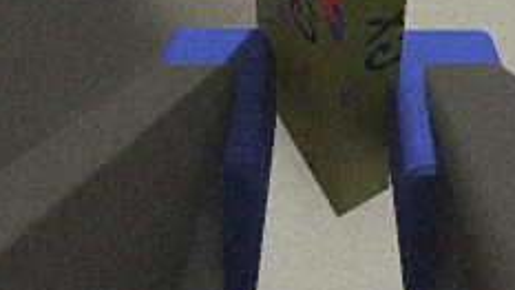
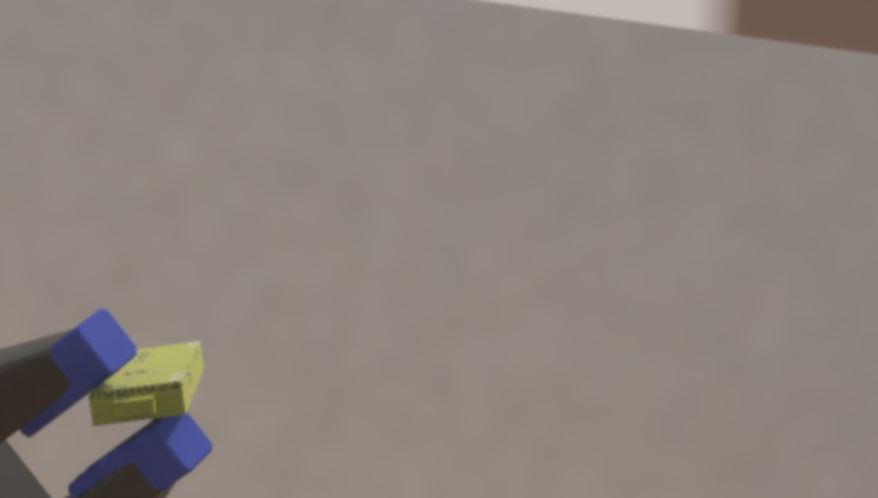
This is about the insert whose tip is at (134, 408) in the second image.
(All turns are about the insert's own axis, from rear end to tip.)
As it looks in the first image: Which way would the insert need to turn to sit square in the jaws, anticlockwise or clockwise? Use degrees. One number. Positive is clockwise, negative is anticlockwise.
30.3

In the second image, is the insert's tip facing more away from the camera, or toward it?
toward

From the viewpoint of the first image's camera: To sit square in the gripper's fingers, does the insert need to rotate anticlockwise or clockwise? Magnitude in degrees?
30.3° clockwise

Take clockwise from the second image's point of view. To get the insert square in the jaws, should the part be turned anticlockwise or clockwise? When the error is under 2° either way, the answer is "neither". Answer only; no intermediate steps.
anticlockwise

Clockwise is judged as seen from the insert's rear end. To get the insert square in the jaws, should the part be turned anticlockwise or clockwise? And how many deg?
30.3° clockwise
